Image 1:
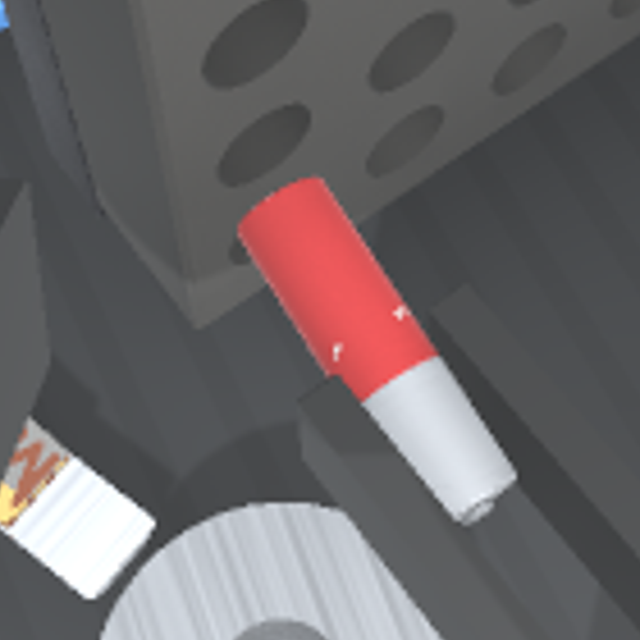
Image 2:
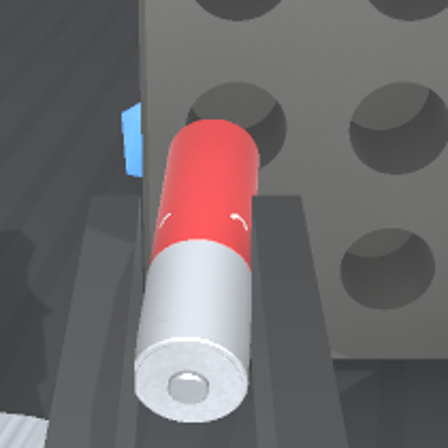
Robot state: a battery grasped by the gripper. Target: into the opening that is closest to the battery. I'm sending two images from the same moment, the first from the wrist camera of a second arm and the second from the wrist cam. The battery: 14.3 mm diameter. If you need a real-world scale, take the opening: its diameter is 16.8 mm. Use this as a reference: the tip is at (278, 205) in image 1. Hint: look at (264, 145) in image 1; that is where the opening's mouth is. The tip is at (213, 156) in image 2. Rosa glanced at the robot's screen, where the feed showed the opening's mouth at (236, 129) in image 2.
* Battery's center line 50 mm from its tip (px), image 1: (475, 507)
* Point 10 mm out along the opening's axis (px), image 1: (305, 194)
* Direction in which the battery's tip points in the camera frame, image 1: [-0.55, -0.79, 0.26]
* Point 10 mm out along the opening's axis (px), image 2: (238, 155)
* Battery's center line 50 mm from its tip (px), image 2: (188, 383)
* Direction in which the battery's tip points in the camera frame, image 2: [0.07, -0.56, 0.83]
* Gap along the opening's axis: 8.7 mm
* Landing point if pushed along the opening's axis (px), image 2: (213, 133)
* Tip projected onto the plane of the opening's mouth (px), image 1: (243, 161)
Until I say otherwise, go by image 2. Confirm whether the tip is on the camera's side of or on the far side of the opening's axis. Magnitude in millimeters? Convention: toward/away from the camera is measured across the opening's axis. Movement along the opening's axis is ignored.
Far side, 0.5 mm
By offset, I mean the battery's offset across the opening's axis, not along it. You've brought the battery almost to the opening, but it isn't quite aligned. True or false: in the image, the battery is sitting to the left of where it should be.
True
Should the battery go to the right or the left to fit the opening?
It should go to the right.
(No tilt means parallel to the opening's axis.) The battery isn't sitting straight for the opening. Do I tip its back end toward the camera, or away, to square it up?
Toward
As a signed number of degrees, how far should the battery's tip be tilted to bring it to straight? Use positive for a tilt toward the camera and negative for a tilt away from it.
-8°
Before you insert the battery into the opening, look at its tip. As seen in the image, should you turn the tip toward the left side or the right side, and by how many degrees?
The left side, 5 degrees
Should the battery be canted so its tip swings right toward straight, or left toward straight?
Left
